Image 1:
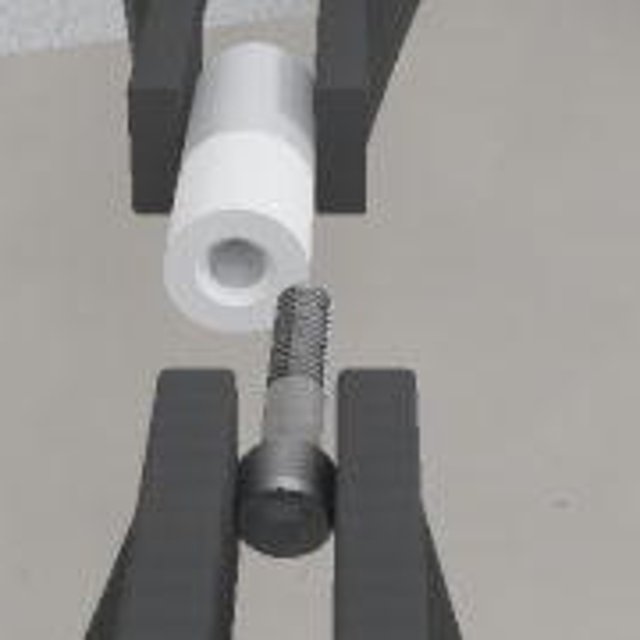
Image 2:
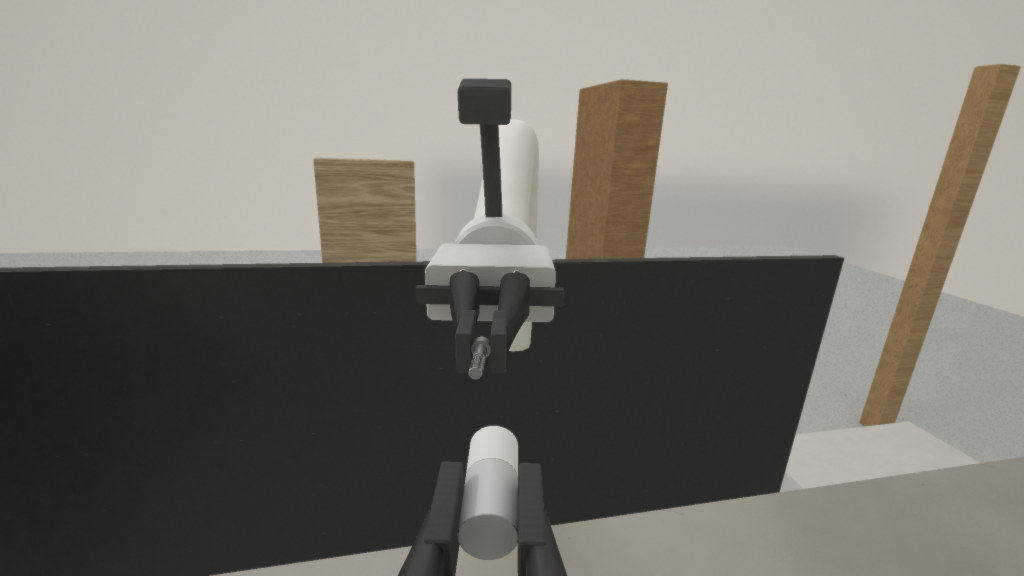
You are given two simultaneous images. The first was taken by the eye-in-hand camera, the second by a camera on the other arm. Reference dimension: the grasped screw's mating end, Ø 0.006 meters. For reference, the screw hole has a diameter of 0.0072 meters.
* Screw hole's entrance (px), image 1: (236, 271)
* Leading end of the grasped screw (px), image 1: (304, 304)
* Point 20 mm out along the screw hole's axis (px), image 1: (223, 382)
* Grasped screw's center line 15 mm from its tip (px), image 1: (294, 407)
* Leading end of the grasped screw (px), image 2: (475, 373)
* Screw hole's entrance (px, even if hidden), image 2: (494, 445)
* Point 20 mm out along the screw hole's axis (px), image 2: (496, 415)
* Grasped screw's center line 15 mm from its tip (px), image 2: (479, 357)
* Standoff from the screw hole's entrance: 0.027 m
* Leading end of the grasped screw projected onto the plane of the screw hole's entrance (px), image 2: (469, 410)
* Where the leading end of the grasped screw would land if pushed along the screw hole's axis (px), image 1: (311, 161)
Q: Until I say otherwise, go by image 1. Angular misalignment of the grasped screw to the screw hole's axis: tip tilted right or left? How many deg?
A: Right, 2 degrees
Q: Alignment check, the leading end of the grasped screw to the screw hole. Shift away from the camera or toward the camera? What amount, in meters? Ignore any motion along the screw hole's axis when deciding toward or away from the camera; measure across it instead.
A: Away, 0.016 m
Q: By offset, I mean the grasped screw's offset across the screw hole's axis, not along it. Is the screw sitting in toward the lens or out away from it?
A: in
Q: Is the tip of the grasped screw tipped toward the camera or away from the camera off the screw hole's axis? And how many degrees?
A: Toward, 2 degrees
